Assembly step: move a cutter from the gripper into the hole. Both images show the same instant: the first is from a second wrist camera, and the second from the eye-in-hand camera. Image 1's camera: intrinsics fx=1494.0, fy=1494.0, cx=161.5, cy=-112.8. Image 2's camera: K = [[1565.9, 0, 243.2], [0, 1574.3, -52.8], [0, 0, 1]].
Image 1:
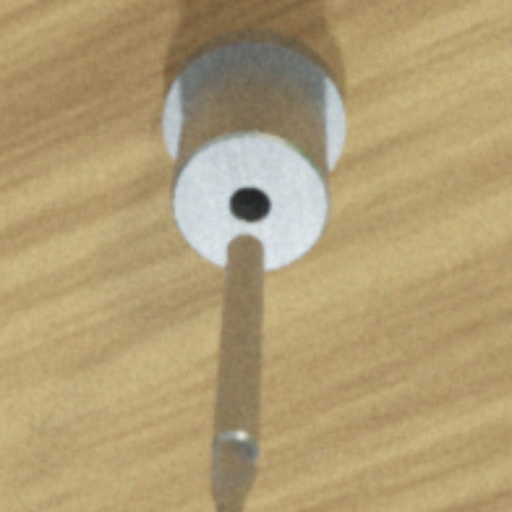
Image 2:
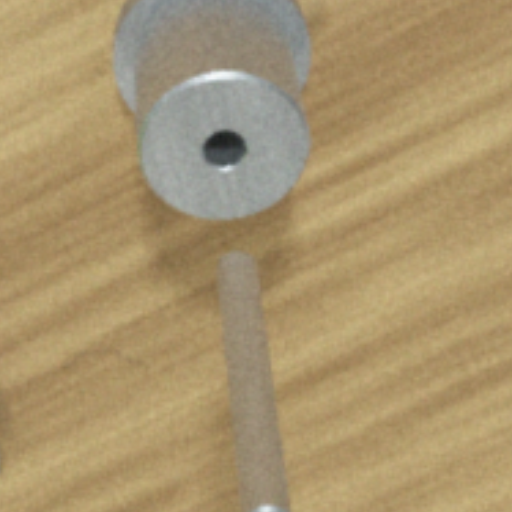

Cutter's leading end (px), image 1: [245, 248]
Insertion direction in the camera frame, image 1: [0.08, -0.32, 0.94]
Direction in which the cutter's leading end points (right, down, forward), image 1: [0.08, -0.29, 0.95]
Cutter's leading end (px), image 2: [236, 265]

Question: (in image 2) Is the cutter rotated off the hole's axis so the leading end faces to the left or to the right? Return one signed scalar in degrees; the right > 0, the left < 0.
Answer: 0

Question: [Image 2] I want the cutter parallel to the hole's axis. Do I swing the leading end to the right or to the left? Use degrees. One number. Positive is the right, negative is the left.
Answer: 0
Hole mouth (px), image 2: [224, 150]
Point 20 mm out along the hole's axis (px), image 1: [243, 329]
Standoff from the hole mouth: 12.5 mm
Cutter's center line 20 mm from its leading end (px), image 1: [238, 387]
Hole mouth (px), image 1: [249, 205]
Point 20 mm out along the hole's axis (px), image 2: [242, 291]
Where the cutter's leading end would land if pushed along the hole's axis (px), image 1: [249, 177]

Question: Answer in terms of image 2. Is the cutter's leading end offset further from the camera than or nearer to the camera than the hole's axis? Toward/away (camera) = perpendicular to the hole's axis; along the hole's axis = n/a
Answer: Further

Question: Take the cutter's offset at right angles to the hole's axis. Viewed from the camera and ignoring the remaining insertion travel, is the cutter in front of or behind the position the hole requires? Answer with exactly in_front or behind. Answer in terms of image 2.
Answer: behind
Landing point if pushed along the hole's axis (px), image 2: [225, 179]
